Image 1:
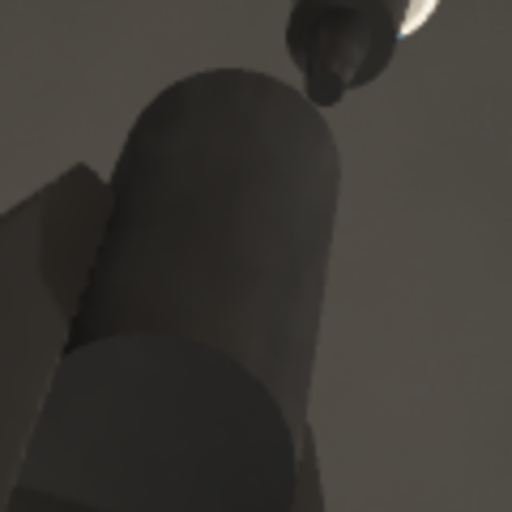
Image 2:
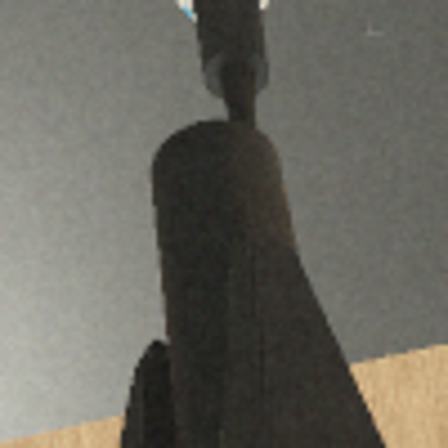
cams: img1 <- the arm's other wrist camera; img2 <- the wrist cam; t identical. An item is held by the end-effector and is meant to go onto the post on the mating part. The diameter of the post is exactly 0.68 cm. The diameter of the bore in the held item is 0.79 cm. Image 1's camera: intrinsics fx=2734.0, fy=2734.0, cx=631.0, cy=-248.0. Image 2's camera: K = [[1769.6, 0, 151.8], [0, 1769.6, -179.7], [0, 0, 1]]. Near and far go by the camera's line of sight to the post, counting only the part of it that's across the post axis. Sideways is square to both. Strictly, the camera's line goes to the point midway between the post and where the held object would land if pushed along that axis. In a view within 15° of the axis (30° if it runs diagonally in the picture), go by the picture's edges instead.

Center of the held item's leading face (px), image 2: [215, 168]
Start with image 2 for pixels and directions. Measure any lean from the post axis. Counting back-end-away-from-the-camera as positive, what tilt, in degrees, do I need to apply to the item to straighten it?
-2 degrees
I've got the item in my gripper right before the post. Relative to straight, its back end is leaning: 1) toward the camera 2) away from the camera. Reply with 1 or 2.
2
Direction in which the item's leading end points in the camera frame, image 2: [-0.07, -0.48, 0.87]
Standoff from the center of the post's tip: 7.6 mm
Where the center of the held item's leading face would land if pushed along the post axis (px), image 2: [208, 114]
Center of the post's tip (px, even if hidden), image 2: [245, 141]
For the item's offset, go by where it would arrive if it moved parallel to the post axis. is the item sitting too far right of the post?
no
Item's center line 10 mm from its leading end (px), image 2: [227, 252]
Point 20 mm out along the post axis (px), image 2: [268, 299]
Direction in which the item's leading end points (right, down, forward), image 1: [-0.06, -0.15, 0.99]
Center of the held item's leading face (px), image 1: [231, 172]
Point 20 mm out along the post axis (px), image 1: [283, 215]
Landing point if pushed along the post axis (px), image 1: [249, 126]
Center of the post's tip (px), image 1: [324, 88]
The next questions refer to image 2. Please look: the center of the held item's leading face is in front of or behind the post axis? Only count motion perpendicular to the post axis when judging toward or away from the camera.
In front
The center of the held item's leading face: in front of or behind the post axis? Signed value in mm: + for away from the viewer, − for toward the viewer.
-3.4
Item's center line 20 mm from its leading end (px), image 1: [191, 315]
